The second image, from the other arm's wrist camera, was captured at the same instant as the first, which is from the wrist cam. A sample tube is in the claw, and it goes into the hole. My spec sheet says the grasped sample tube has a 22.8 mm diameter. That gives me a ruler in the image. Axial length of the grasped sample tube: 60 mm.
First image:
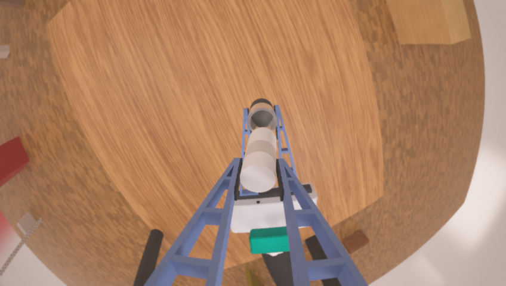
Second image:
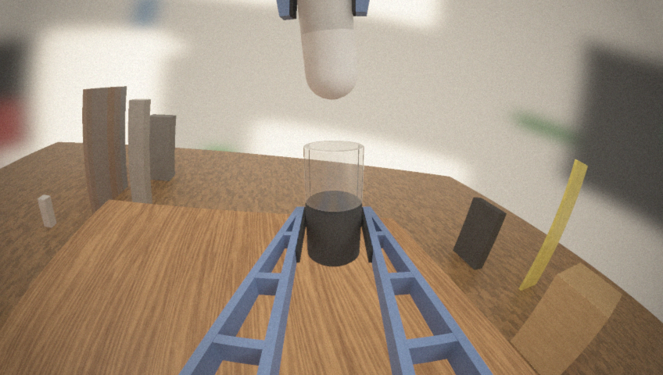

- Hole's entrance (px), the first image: (262, 122)
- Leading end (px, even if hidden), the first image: (263, 134)
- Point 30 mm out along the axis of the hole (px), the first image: (262, 132)
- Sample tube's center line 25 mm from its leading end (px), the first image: (261, 149)
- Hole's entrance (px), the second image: (333, 145)
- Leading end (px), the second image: (333, 98)
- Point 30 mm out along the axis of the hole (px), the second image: (333, 82)
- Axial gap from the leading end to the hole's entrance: 0.0222 m
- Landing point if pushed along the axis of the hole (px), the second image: (333, 147)
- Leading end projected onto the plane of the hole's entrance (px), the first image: (262, 127)

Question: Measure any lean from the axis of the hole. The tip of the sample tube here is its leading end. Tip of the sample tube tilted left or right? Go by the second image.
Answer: Right

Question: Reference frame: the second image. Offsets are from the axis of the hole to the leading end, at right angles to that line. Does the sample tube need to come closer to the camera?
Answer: No.

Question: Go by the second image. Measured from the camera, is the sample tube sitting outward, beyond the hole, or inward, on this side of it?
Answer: Inward

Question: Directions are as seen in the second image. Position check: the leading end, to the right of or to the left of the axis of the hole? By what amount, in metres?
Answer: 0.0000 m

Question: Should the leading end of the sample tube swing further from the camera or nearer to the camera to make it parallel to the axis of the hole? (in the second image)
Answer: Nearer
